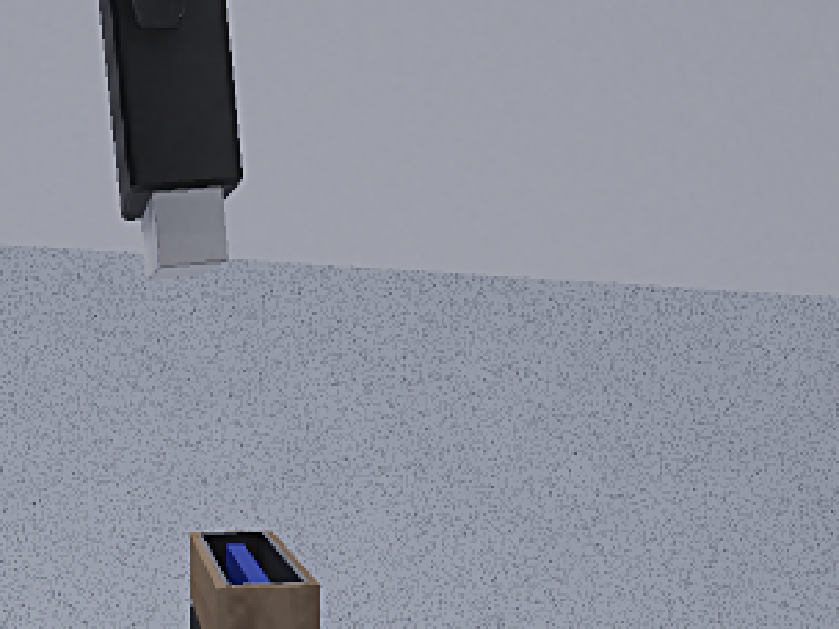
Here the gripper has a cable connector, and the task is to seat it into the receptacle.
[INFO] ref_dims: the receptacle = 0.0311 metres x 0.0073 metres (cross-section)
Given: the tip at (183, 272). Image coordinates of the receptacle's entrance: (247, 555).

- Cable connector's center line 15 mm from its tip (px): (168, 128)
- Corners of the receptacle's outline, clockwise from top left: (201, 534), (261, 532), (304, 582), (228, 585)
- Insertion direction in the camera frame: [0.01, 1.00, 0.09]
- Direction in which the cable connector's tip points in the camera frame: [0.10, 0.99, 0.10]
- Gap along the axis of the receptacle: 30.6 mm
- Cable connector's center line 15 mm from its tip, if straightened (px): (181, 128)
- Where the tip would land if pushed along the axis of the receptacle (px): (187, 557)
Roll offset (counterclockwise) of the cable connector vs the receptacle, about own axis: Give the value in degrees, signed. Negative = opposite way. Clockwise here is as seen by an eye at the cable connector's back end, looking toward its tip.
0
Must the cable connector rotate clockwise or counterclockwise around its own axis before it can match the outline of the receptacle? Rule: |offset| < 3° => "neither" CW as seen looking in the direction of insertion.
neither
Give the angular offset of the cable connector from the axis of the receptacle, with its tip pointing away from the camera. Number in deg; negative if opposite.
+1
